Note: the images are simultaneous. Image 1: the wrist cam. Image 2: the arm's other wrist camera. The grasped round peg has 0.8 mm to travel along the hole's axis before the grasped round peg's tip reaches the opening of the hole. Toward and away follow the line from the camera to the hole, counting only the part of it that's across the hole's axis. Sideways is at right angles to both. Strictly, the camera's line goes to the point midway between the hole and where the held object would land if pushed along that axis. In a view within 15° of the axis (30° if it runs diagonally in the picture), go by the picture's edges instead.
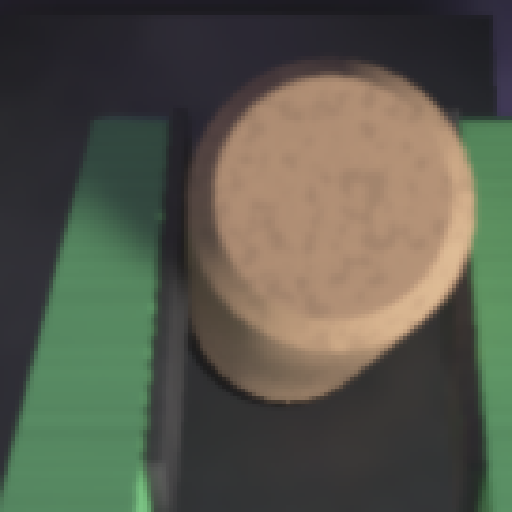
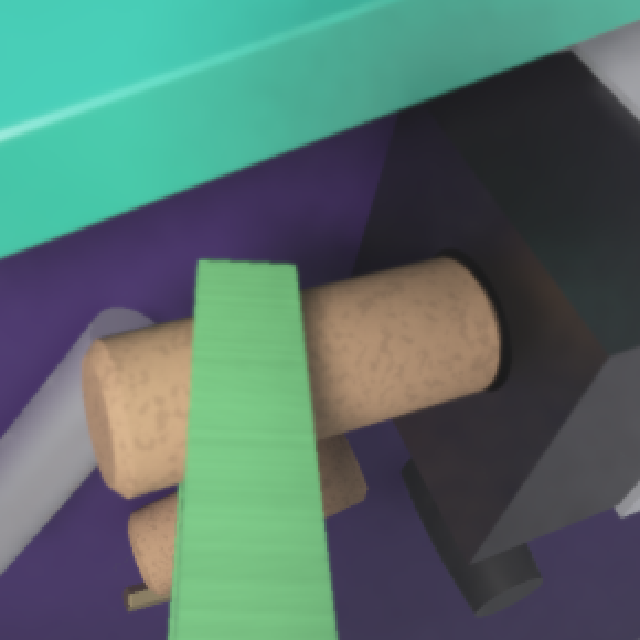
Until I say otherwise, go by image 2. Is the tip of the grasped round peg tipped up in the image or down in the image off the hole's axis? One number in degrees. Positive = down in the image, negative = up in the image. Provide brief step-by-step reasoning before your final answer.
Tip at (465, 320)
50 mm back along its center line: (182, 397)
If it were straight, that would be at (179, 406)
The difference has a component of 7.8 px up in the image
At about 7.09 px/mm, that's 7.8 / 7.09 = 1.1 mm
Its tail end leans asin(1.1 / 50) = 1° that way, so its tip points down in the image
Answer: 1
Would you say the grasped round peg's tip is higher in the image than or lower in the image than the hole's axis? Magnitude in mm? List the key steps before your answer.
Tip at (465, 320), hole at (466, 318)
Gap along the axis ≈ 0.8 mm
Pushed straight in, it lands at (469, 319)
Its miss has a component of 1.5 px down in the image
Scale that way ≈ 6.27 px/mm
Offset = 1.5 / 6.27 = 0.2 mm
Answer: 0.2 mm lower
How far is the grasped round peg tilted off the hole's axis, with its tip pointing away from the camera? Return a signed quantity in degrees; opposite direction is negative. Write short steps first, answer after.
If it were straight, the grasped round peg would be seen about 61° from end-on
It's seen about 58° from end-on
Its tail end leans 61 - 58 = 3° toward the camera, so its tip points away from the camera
Answer: 3
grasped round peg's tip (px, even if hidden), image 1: (287, 295)
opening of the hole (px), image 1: (282, 291)
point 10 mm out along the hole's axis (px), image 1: (280, 278)
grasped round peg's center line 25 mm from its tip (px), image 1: (302, 264)
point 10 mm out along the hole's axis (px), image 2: (414, 334)
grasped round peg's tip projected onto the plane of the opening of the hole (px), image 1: (288, 296)
